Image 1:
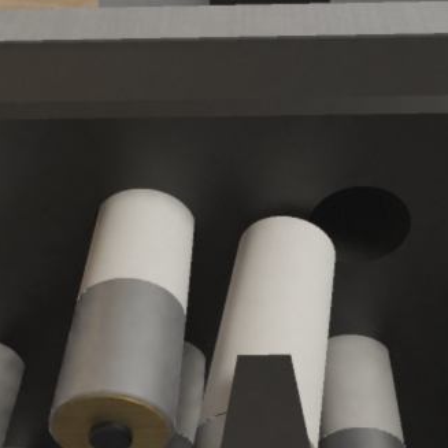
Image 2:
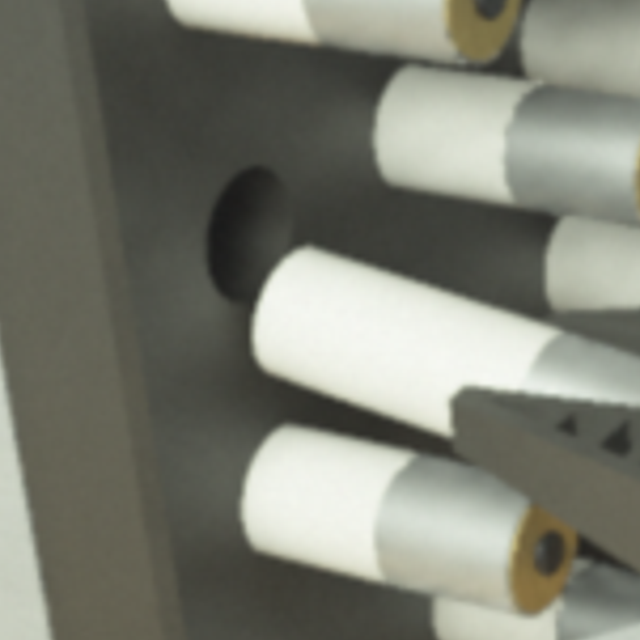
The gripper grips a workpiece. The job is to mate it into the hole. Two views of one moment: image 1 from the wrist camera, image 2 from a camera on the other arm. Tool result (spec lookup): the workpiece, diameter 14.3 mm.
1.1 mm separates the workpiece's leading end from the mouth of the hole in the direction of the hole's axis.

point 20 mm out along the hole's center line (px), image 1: [376, 331]
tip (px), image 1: [287, 250]
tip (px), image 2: [290, 309]
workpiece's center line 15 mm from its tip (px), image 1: [274, 329]
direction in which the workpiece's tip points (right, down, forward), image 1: [0.16, -0.61, 0.78]
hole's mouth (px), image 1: [359, 225]
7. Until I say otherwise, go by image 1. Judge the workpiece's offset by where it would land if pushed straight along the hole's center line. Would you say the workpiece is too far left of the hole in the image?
Yes
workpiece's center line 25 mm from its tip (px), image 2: [483, 376]
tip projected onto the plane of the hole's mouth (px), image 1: [286, 245]
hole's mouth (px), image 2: [249, 234]
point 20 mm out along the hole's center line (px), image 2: [401, 263]
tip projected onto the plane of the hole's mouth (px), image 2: [282, 308]
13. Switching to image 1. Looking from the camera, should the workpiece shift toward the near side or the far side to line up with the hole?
Near side
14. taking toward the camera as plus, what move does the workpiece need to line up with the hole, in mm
+2.6 mm
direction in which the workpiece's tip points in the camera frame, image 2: [-0.87, -0.24, 0.43]
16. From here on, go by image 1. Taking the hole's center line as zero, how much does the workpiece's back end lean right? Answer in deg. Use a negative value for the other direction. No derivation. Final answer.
-9
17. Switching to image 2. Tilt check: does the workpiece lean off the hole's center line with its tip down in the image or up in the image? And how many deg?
up, 7 degrees
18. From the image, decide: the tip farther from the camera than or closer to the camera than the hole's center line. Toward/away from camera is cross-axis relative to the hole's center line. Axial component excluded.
farther
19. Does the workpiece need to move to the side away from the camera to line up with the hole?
No
